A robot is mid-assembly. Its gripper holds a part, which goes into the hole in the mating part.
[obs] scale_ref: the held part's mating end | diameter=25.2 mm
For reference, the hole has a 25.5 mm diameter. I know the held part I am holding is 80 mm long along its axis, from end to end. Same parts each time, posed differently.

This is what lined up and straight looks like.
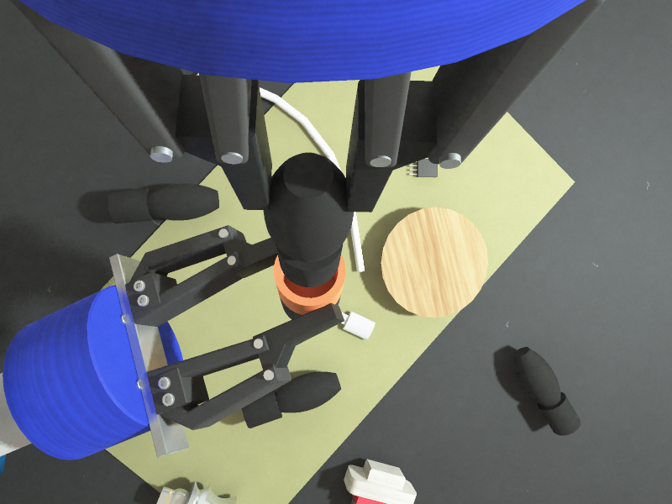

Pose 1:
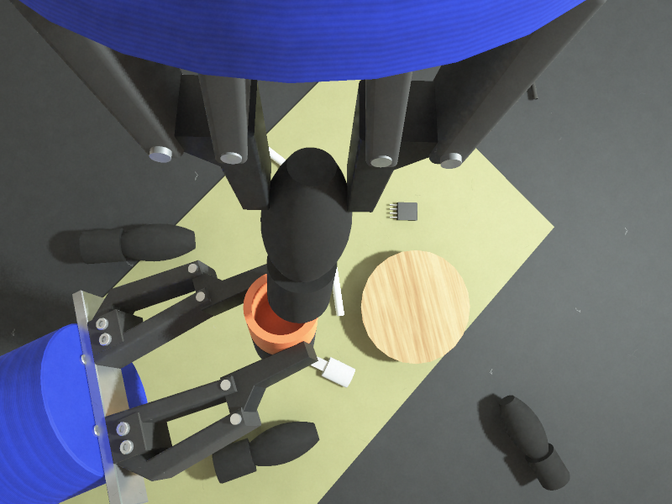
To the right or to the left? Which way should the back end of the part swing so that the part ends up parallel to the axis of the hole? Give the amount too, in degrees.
left, 3°

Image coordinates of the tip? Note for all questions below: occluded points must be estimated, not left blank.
(298, 295)

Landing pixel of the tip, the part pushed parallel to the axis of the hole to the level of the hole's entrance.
(298, 306)

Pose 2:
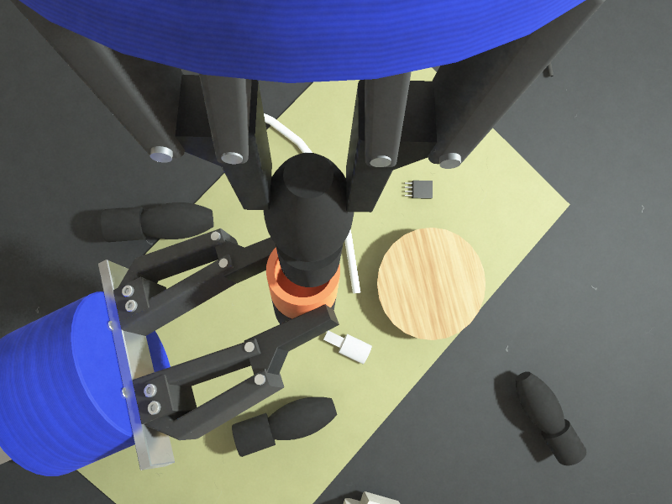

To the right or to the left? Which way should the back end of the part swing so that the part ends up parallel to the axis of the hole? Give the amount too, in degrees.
0°

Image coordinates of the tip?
(309, 258)

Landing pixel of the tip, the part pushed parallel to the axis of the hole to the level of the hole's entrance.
(309, 269)

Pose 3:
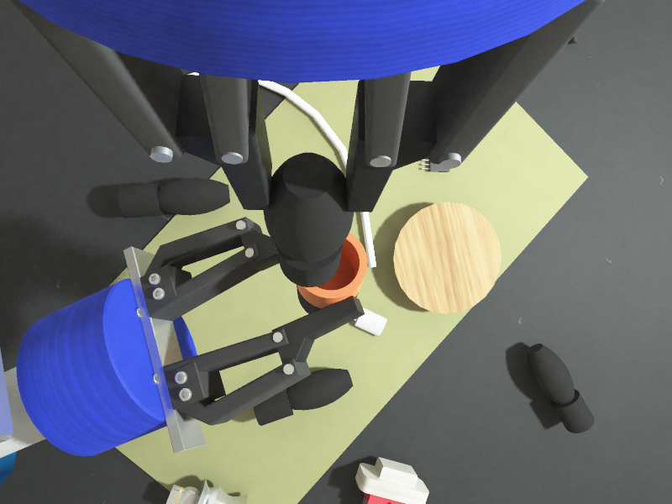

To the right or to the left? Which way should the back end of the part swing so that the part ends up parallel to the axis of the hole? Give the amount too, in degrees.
0°

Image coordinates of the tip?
(309, 258)

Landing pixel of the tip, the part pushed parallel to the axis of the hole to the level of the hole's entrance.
(309, 266)

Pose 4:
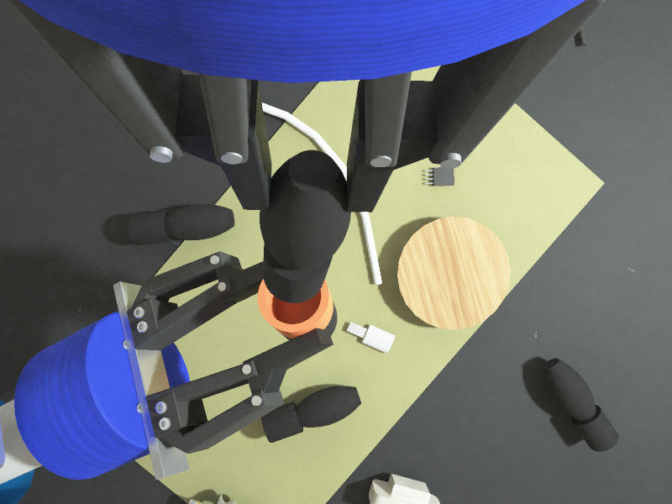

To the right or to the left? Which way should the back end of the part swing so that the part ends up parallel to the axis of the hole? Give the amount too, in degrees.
left, 12°

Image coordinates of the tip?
(293, 274)

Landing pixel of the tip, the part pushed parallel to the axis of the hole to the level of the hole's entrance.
(301, 287)
